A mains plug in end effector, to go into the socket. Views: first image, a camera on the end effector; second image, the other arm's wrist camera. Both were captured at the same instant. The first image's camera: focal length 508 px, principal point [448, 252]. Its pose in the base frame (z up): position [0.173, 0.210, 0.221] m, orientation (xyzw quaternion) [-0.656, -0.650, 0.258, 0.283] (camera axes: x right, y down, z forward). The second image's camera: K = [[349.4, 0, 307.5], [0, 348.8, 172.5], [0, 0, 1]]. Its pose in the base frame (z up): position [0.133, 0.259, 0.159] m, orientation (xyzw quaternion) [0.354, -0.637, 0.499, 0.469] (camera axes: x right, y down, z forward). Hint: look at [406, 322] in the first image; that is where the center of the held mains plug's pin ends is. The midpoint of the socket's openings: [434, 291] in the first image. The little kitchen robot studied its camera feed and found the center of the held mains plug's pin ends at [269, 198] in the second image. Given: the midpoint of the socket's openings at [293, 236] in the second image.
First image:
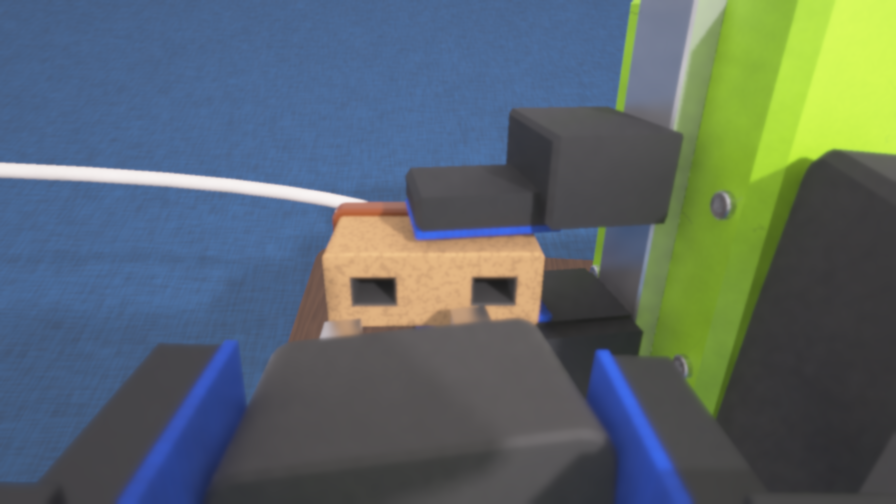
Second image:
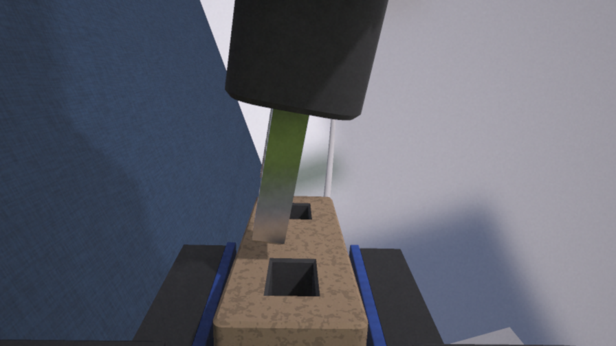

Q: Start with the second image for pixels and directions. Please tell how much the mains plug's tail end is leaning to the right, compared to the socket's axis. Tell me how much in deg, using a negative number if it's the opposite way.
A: +9
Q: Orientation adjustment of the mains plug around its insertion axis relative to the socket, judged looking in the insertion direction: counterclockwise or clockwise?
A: clockwise
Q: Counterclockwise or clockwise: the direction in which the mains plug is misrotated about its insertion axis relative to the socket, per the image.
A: counterclockwise
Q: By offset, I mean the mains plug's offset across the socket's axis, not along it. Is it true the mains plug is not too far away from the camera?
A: No
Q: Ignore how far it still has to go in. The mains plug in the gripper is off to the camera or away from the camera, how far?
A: Away from the camera, 5.0 mm.
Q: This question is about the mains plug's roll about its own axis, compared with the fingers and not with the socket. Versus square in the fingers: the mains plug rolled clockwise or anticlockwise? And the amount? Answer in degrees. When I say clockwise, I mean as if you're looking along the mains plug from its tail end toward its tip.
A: Anticlockwise, 7°
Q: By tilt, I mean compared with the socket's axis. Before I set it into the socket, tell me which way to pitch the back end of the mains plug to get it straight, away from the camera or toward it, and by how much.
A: Away from the camera by 5°
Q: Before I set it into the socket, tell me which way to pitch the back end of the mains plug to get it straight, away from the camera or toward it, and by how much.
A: Away from the camera by 5°
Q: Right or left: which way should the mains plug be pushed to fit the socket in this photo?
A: It should be pushed to the right.
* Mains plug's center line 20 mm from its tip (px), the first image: [410, 380]
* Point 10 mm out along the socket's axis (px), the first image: [434, 321]
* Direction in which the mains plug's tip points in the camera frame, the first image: [-0.11, -0.28, 0.96]
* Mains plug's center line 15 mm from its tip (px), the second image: [285, 106]
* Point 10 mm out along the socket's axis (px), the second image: [295, 172]
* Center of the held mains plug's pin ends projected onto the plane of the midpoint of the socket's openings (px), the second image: [269, 223]
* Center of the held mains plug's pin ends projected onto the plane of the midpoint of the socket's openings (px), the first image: [407, 310]
